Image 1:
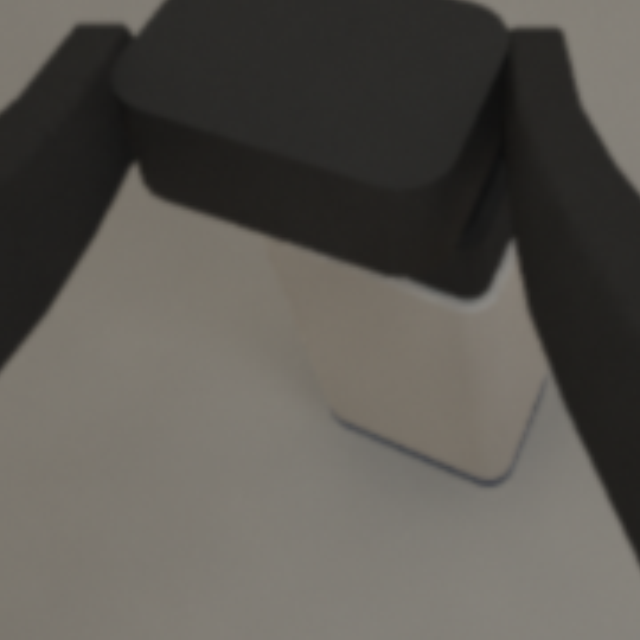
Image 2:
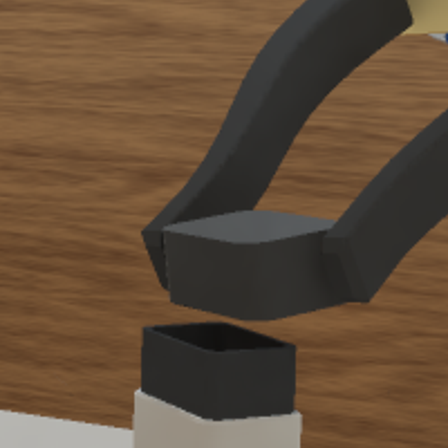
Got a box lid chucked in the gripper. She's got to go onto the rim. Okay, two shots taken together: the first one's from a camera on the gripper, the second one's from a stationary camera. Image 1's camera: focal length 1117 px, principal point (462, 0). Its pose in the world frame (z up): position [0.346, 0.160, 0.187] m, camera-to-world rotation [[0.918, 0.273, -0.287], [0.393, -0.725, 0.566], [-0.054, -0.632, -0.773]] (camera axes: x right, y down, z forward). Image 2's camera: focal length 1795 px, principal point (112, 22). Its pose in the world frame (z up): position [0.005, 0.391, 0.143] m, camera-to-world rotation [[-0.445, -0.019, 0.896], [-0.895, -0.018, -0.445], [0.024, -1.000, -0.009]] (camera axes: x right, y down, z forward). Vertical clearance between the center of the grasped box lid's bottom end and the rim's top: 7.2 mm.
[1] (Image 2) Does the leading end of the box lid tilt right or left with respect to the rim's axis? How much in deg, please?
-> 7° right
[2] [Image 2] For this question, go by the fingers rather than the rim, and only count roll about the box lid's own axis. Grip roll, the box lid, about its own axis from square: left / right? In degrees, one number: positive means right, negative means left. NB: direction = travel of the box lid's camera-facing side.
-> -21
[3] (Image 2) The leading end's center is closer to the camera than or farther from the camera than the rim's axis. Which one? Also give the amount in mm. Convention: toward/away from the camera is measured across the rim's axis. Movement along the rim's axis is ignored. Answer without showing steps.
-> 0.9 mm farther
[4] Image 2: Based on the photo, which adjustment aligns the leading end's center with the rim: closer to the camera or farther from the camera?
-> closer
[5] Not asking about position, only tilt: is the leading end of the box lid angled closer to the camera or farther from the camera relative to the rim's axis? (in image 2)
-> farther
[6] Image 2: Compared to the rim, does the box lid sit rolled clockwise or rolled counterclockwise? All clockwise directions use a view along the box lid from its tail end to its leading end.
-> counterclockwise
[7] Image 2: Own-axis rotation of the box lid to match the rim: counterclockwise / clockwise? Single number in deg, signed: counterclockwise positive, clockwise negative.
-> -3
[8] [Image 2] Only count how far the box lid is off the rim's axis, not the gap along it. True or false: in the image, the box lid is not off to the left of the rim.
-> True
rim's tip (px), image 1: (389, 138)
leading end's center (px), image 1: (325, 147)
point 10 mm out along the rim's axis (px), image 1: (379, 88)
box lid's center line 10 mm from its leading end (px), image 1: (318, 84)
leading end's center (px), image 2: (259, 300)
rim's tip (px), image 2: (217, 336)
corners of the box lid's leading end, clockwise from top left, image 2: (160, 301), (261, 278), (363, 300), (256, 324)
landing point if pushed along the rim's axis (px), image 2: (258, 337)
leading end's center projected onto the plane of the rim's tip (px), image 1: (334, 181)
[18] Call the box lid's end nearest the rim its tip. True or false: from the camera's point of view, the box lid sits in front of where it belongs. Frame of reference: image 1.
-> True
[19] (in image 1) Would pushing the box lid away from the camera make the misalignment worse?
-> No
